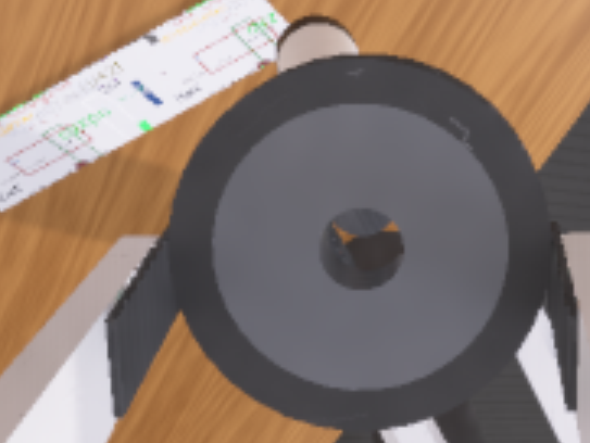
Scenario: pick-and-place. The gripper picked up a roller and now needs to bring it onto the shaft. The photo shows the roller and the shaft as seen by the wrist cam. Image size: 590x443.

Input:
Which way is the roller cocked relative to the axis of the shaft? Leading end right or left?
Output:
right

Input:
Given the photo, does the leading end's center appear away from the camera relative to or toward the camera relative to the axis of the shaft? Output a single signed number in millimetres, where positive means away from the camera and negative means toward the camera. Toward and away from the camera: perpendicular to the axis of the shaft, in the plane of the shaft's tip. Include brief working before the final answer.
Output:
Leading end at x=367, y=231, shaft at x=363, y=203
Gap along the axis ≈ 6.1 mm
Pushed straight on, it lands at x=361, y=214
Its miss has a component of 10.6 px away from the camera
Scale that way ≈ 6.76 px/mm
Offset = 10.6 / 6.76 = 1.6 mm
Answer: 1.6

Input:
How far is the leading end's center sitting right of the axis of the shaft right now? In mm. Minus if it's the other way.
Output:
-0.7

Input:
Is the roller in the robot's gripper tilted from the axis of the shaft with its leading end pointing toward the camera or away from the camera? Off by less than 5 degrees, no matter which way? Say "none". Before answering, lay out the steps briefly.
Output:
Leading end at x=367, y=231
10 mm back along its center line: x=360, y=250
If it were straight, that would be at x=376, y=261
The difference has a component of 13.9 px toward the camera
At about 7.35 px/mm, that's 13.9 / 7.35 = 1.9 mm
Its tail end leans asin(1.9 / 10) = 11° that way, so its leading end points away from the camera
Answer: away
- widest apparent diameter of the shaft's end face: 71 px
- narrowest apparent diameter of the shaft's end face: 65 px
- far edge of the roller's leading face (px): x=414, y=396
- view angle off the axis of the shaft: 22 degrees
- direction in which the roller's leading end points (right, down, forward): [-0.04, -0.14, 0.99]
